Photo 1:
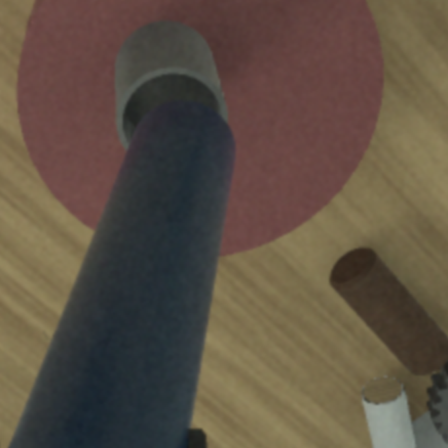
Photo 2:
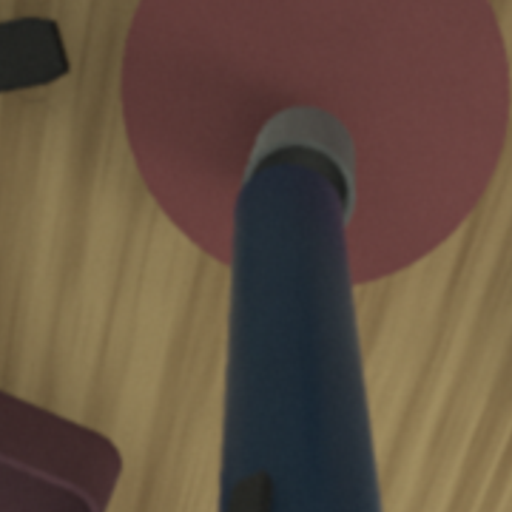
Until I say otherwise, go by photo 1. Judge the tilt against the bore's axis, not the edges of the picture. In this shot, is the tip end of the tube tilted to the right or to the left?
It's tilted to the right.
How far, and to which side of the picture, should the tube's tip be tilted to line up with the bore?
10° to the left
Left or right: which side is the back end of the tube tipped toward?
Left
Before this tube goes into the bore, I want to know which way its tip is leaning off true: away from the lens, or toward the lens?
Away from the lens
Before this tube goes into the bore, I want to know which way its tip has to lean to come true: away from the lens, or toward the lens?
Toward the lens
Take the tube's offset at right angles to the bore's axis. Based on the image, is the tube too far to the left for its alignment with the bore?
No
